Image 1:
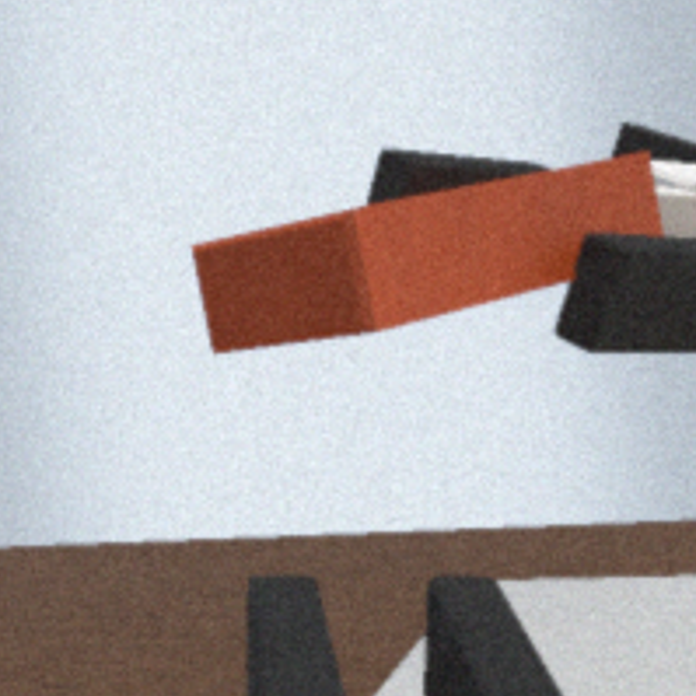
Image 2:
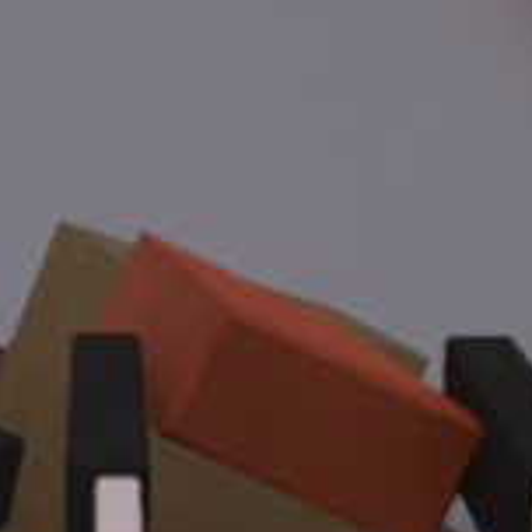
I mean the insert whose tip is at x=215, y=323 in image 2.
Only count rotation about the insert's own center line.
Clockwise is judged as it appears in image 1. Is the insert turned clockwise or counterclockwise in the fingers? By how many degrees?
26° counterclockwise
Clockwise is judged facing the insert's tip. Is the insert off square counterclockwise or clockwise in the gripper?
counterclockwise
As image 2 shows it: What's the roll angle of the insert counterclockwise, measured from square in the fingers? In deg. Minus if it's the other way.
-26
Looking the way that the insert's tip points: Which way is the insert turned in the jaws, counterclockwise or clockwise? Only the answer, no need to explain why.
clockwise
